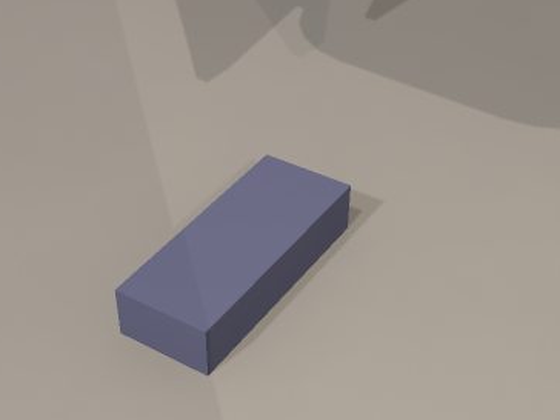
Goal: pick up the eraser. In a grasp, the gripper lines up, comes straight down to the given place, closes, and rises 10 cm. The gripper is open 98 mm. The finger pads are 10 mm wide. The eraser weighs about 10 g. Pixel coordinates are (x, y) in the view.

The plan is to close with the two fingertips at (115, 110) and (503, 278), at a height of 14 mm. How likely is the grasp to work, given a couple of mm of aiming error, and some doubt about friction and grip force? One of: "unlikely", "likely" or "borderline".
unlikely
